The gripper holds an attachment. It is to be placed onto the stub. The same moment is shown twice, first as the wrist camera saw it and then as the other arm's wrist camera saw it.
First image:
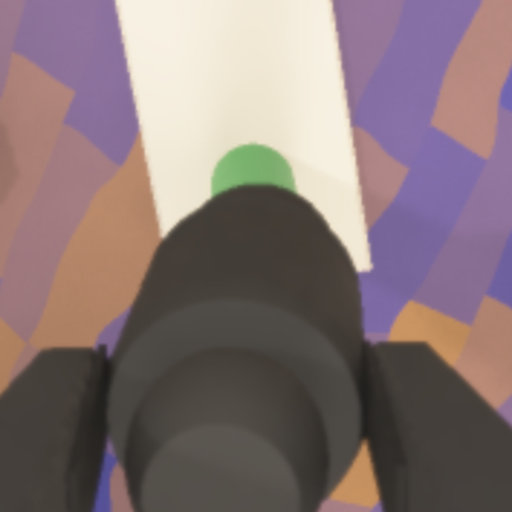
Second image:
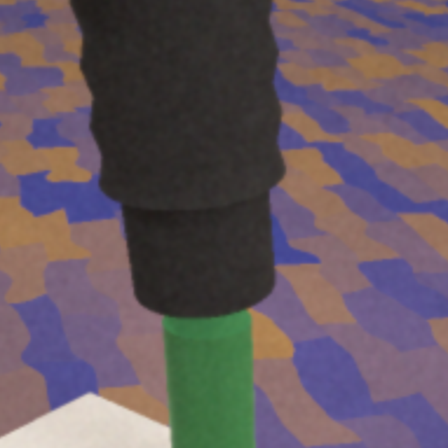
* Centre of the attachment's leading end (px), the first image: (258, 260)
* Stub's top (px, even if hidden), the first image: (258, 248)
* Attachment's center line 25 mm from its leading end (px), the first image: (250, 309)
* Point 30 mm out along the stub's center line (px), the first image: (262, 307)
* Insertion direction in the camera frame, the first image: [-0.01, -0.28, 0.96]
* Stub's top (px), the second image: (207, 319)
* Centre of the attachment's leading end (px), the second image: (205, 286)
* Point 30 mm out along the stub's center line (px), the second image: (199, 158)
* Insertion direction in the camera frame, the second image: [-0.01, 0.85, 0.52]
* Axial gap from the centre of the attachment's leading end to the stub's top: 6.6 mm
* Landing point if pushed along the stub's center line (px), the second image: (206, 319)
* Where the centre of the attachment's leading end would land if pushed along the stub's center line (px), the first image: (257, 248)
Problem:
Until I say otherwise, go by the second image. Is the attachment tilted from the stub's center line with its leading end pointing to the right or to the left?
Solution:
Right
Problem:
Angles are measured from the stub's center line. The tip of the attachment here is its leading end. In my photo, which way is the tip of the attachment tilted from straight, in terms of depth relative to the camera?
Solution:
Away from the camera
